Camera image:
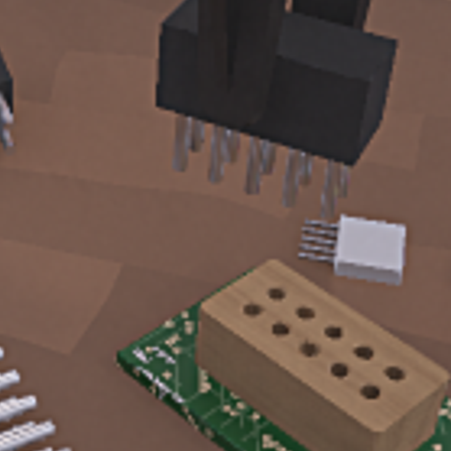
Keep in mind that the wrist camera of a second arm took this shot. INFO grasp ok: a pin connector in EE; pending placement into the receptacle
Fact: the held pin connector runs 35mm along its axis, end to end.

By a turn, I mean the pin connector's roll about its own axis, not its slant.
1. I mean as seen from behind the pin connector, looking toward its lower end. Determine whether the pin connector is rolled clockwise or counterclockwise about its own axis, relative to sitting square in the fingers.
counterclockwise
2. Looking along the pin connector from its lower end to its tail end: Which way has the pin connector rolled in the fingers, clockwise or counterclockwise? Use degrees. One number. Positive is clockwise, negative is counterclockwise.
20
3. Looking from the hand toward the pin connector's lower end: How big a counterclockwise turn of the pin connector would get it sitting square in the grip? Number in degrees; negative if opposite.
-20
